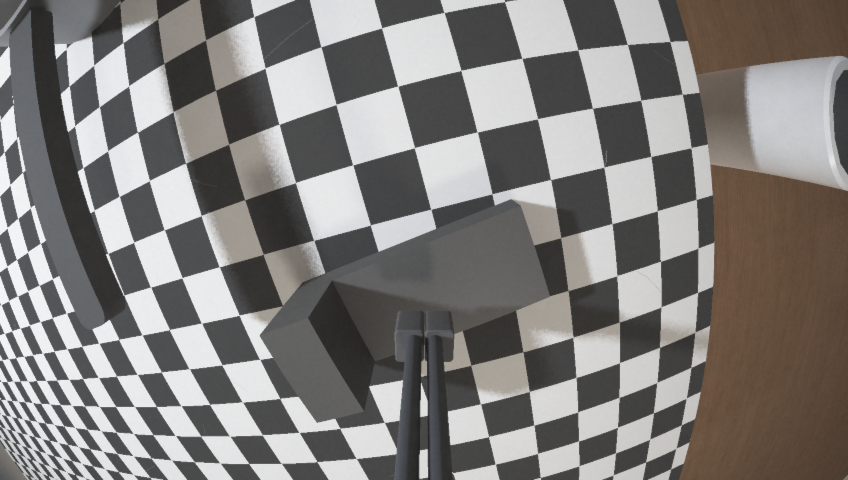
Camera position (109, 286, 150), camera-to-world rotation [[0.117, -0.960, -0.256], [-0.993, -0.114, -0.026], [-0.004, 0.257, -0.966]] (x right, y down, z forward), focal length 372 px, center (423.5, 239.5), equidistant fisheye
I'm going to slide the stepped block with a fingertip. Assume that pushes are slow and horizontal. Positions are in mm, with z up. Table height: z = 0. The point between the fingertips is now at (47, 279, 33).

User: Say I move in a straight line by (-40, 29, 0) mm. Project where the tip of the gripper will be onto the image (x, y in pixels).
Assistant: (340, 400)

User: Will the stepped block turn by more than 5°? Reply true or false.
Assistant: true
